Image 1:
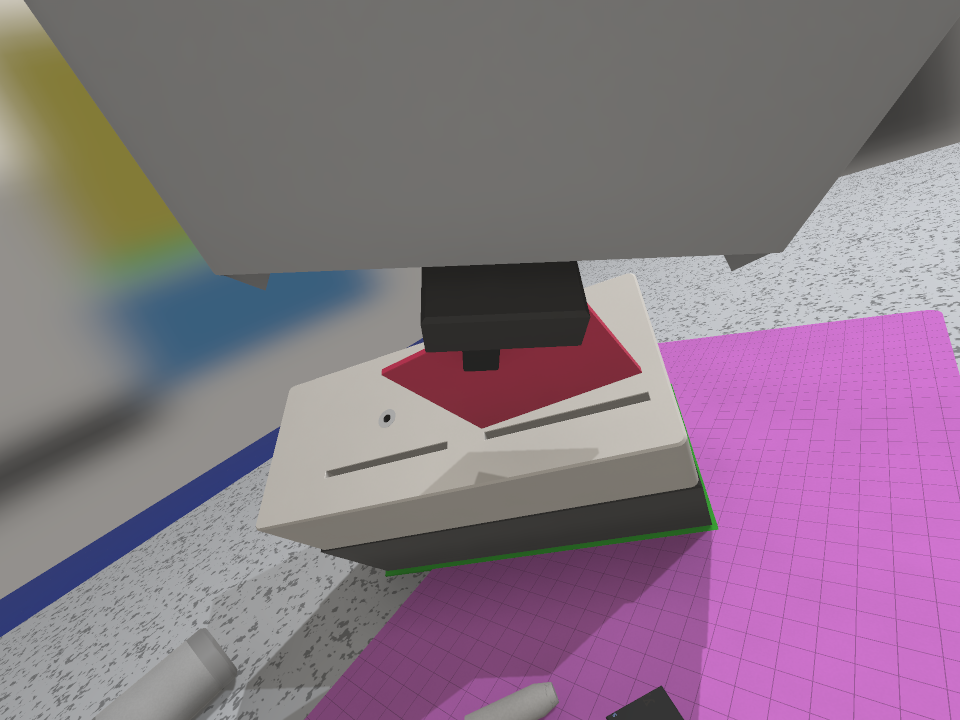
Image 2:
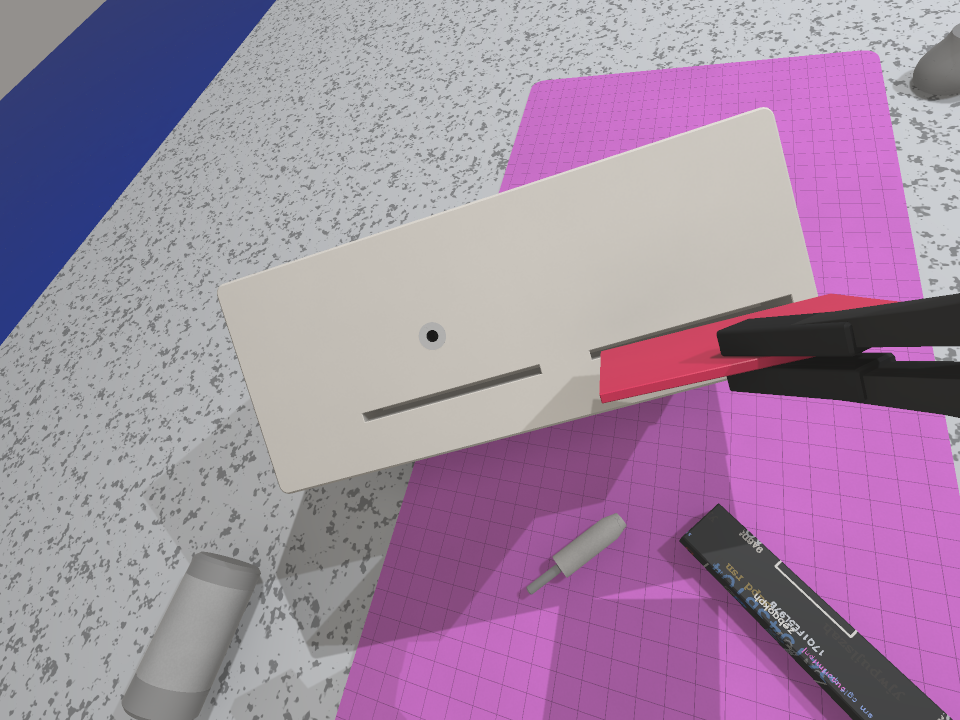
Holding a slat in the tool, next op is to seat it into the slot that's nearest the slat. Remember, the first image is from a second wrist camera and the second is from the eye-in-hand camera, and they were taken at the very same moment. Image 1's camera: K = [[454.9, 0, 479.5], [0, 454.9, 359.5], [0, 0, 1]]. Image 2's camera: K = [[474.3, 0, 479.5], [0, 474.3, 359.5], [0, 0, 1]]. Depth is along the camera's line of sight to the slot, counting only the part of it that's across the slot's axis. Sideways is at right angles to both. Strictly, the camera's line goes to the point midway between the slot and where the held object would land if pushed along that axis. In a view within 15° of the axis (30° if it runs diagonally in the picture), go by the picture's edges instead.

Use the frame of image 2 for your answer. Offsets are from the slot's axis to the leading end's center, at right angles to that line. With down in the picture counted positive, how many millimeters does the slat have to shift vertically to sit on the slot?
0.7 mm

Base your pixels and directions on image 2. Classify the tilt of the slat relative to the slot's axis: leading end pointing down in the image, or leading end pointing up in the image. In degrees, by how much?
6 degrees up

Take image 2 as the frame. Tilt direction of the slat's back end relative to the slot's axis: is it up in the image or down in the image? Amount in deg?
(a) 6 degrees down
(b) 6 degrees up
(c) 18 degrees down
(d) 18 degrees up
a

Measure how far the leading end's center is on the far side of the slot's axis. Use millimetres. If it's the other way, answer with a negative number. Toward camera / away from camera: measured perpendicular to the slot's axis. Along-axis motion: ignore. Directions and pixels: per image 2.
1.5

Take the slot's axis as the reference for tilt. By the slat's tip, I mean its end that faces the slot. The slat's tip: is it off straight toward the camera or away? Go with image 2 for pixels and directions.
Away, by 8°.

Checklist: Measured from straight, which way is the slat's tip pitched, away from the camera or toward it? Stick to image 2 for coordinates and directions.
The tip is pitched 8° away from the camera.
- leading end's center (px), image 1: [554, 400]
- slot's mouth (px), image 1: [561, 417]
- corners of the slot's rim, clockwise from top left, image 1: [484, 432], [647, 392], [650, 399], [484, 439]
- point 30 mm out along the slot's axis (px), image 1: [533, 379]
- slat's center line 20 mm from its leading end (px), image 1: [525, 379]
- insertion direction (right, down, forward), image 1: [0.44, 0.51, 0.74]
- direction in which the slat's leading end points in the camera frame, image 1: [0.58, 0.42, 0.70]
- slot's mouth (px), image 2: [688, 328]
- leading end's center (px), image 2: [708, 327]
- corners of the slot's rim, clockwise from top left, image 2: [589, 350], [791, 294], [793, 304], [592, 360]
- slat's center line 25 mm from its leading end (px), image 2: [729, 339]
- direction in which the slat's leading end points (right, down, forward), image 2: [0.25, -0.19, 0.95]
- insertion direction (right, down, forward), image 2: [0.10, -0.10, 0.99]
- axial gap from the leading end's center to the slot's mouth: 13.0 mm
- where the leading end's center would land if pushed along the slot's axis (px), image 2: [693, 326]
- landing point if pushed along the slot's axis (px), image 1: [565, 416]
